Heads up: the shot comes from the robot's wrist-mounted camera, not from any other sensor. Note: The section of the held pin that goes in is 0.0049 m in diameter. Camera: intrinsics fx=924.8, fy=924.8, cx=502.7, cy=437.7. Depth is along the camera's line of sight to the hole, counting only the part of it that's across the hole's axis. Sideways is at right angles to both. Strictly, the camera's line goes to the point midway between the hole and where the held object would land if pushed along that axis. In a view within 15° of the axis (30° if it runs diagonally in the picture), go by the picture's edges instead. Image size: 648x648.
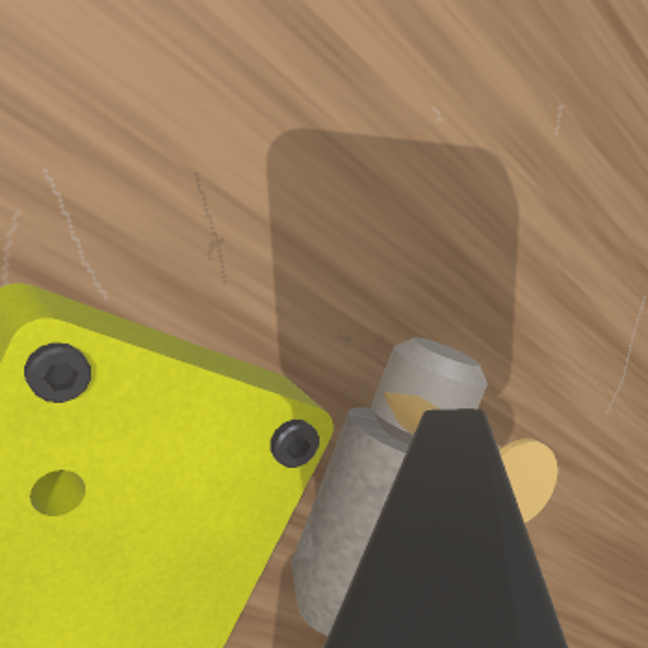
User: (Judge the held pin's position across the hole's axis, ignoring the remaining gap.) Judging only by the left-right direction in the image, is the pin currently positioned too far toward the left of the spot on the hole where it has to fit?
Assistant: No
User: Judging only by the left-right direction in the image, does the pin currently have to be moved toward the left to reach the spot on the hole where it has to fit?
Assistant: Yes
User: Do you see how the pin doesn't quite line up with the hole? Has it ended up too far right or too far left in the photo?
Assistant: It's ended up too far right.
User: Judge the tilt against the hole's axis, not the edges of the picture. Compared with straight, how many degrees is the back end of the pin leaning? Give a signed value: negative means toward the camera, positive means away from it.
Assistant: -3.2°
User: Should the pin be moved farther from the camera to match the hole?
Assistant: No
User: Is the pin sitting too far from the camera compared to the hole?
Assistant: Yes
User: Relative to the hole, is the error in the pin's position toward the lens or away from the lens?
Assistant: Away from the lens
